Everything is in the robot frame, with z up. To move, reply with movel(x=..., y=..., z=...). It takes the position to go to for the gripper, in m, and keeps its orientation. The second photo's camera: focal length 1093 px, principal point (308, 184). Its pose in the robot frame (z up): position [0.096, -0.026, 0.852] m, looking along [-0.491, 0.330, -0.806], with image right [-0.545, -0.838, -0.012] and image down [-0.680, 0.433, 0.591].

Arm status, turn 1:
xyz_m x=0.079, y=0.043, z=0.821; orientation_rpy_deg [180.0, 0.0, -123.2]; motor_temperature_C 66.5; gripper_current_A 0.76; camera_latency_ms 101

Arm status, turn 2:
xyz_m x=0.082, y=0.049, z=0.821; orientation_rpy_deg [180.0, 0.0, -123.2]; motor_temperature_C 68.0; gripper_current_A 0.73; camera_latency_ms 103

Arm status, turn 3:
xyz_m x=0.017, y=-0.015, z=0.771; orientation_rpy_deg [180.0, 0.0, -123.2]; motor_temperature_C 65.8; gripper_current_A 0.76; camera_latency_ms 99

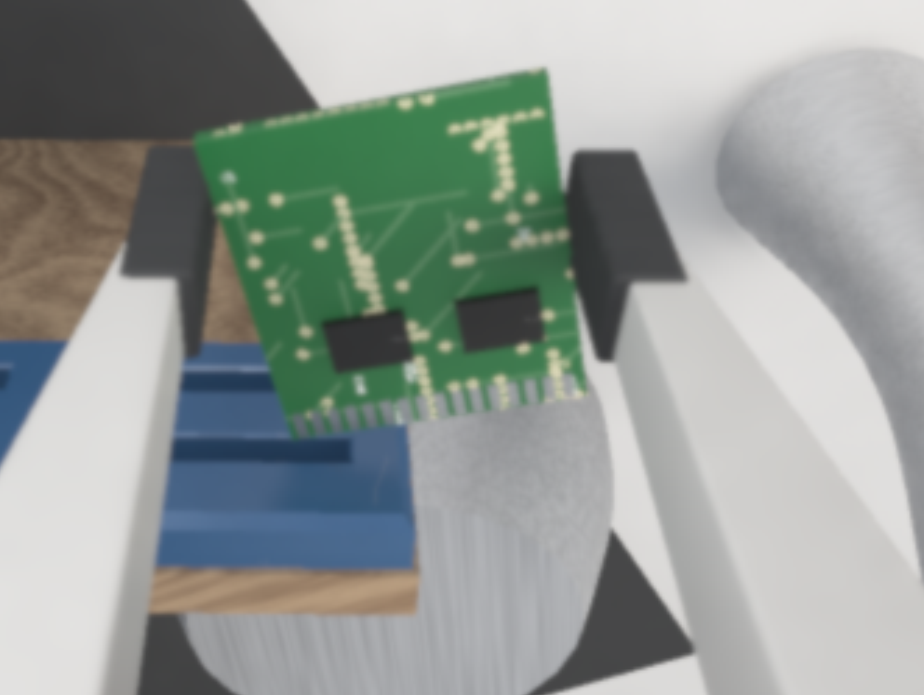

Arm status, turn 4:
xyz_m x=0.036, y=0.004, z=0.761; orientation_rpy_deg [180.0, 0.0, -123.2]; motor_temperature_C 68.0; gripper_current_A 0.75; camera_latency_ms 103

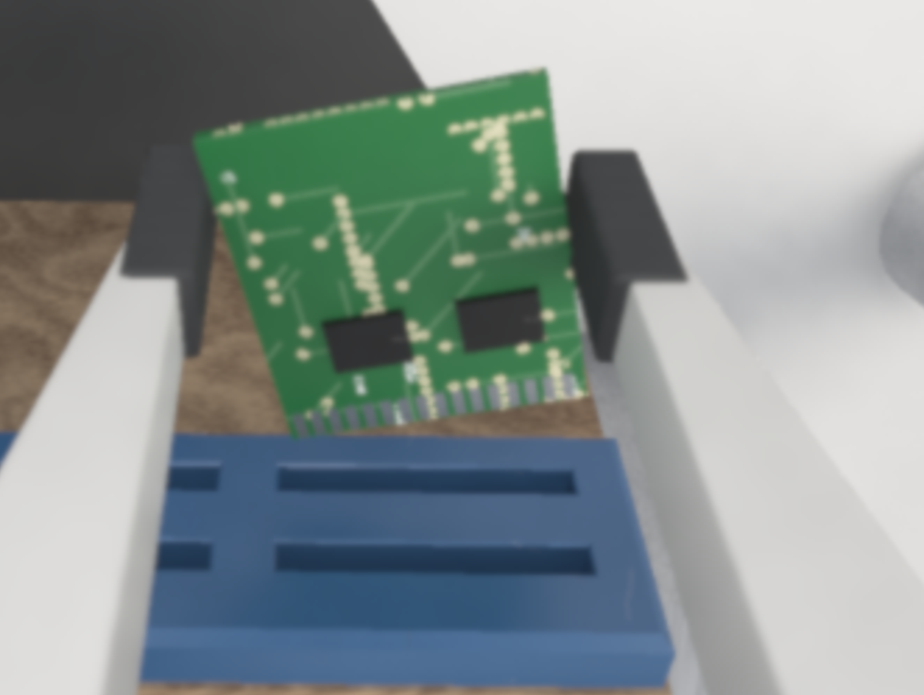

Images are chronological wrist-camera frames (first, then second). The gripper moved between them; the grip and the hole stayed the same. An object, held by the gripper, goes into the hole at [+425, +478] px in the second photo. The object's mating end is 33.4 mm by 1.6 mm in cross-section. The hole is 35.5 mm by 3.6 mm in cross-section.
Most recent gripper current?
0.75 A
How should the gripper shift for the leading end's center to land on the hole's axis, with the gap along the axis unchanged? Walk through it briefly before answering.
Now at x=0.036, y=0.004, z=0.761
Move by x=0.000, y=0.000, z=-0.001
x: 0.036 + 0.000 = 0.036
y: 0.004 + 0.000 = 0.004
z: 0.761 - 0.001 = 0.760
Answer: movel(x=0.036, y=0.004, z=0.760)
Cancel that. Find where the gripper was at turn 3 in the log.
x=0.017, y=-0.015, z=0.771
